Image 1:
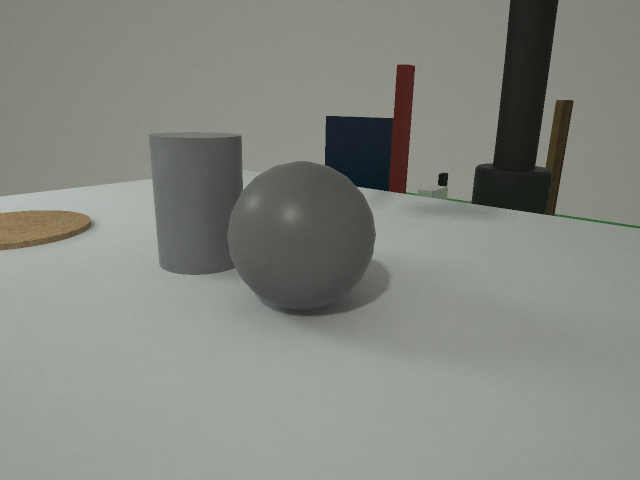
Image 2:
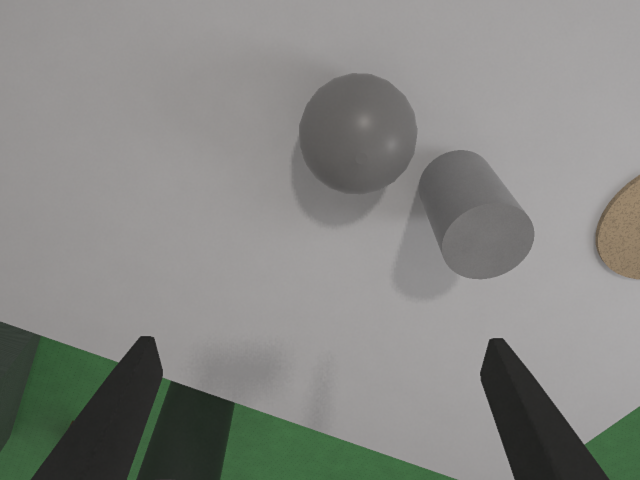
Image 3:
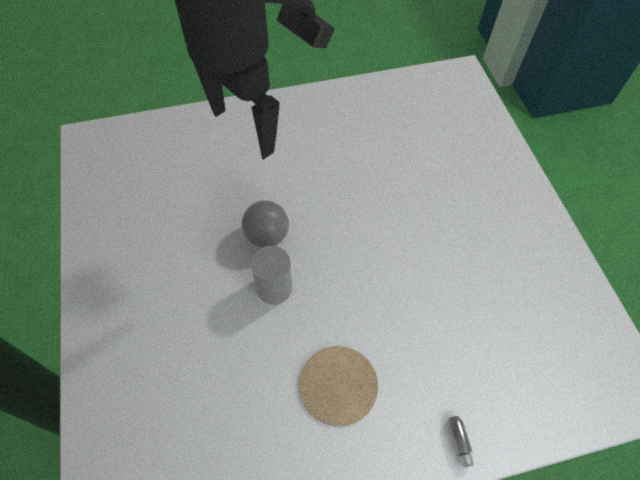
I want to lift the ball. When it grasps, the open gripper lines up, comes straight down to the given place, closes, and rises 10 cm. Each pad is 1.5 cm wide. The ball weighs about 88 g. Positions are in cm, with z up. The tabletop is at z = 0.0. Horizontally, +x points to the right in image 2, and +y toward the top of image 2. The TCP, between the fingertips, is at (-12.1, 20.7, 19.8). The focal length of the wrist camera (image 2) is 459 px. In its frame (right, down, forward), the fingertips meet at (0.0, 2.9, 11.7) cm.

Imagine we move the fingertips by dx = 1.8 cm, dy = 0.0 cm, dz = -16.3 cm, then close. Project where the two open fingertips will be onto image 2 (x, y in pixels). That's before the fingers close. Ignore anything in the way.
(280, 134) and (430, 135)

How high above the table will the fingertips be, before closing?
3.4 cm

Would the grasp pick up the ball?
Yes.
